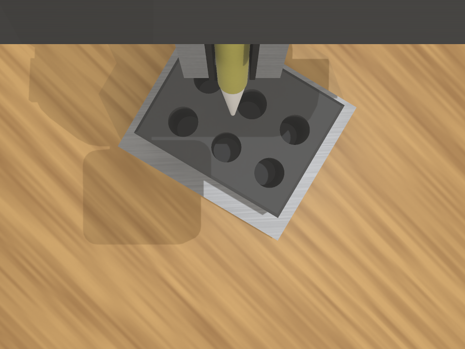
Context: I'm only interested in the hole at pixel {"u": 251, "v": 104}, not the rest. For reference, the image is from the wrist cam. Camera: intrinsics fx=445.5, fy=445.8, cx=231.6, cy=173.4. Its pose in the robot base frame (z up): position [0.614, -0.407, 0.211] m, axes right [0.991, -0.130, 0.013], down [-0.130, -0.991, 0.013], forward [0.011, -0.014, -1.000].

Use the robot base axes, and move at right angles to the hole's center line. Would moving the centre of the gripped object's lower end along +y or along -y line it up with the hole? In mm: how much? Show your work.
Move right ≈ 7.5 mm, along [0.99, -0.13, 0.00]
Move toward the bottom of the picture ≈ -3.9 mm, along [-0.13, -0.99, 0.00]
y: 7.5 × -0.13 + -3.9 × -0.99 = 2.9 mm
So: 2.9 mm +y
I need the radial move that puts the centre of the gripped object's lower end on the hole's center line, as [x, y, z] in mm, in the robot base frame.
[7.9, 2.9, 0.0]
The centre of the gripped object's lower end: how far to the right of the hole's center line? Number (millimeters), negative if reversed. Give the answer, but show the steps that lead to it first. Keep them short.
Tip at [232, 113], hole at [251, 104]
Gap along the axis ≈ 2.2 mm
Pushed straight in, it lands at [232, 114]
Its miss has a component of 19.1 px left
Scale that way ≈ 2.55 px/mm
Offset = 19.1 / 2.55 = 7.5 mm
So: -7.5
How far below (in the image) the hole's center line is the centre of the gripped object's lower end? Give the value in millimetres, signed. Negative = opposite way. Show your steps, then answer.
Tip at [232, 113], hole at [251, 104]
Gap along the axis ≈ 2.2 mm
Pushed straight in, it lands at [232, 114]
Its miss has a component of 10.0 px toward the bottom of the picture
Scale that way ≈ 2.55 px/mm
Offset = 10.0 / 2.55 = 3.9 mm
So: 3.9
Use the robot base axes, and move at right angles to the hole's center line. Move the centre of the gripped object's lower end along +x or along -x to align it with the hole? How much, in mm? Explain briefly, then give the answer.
Move right ≈ 7.5 mm, along [0.99, -0.13, 0.00]
Move toward the bottom of the picture ≈ -3.9 mm, along [-0.13, -0.99, 0.00]
x: 7.5 × 0.99 + -3.9 × -0.13 = 7.9 mm
So: 7.9 mm +x
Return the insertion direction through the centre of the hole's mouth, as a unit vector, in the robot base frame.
[0.00, 0.00, -1.00]
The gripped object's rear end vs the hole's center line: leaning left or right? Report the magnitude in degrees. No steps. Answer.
1° left
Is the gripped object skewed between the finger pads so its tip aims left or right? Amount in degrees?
0°
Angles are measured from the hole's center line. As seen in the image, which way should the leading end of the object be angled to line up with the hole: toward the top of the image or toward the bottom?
top
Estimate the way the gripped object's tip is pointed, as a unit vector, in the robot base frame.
[-0.01, -0.19, -0.98]
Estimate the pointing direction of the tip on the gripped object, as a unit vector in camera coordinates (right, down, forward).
[0.00, 0.18, 0.98]
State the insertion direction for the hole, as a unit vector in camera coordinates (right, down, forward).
[-0.01, -0.01, 1.00]
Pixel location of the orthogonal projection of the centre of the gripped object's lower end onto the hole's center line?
[252, 103]
